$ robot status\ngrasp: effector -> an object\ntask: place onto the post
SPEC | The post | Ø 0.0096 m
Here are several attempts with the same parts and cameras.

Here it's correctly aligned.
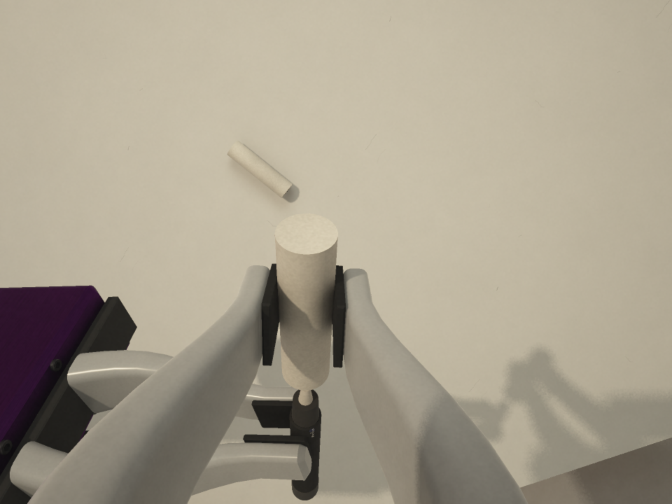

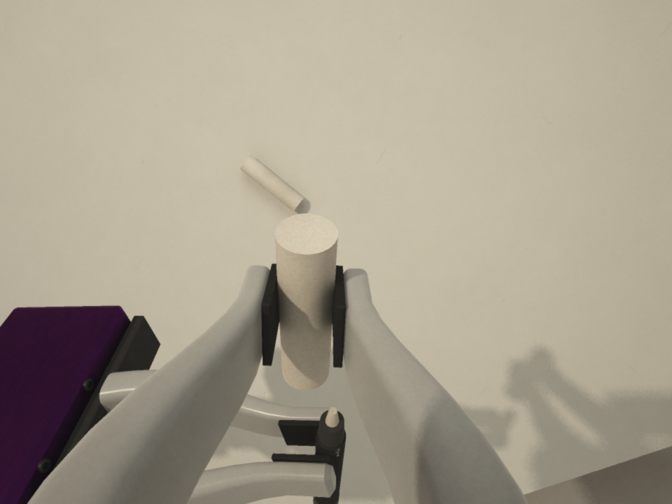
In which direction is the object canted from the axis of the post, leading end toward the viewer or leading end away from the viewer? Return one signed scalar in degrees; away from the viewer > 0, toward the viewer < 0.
0

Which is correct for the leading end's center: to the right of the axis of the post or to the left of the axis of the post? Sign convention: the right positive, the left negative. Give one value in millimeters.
-9.4

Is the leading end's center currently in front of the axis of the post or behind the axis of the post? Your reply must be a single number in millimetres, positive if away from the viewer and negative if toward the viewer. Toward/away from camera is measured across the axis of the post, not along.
0.6

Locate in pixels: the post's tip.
(332, 410)

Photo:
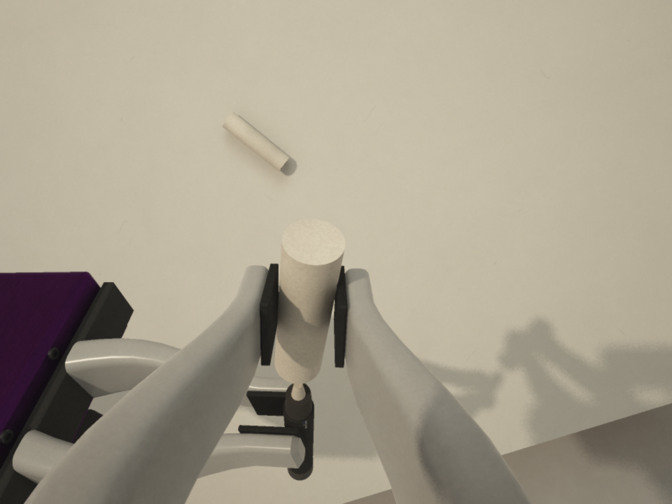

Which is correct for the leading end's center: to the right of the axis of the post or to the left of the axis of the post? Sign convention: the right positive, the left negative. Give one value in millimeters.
0.2

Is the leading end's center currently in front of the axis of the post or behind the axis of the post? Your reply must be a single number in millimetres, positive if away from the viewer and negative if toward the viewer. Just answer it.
1.6

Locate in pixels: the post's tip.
(298, 384)
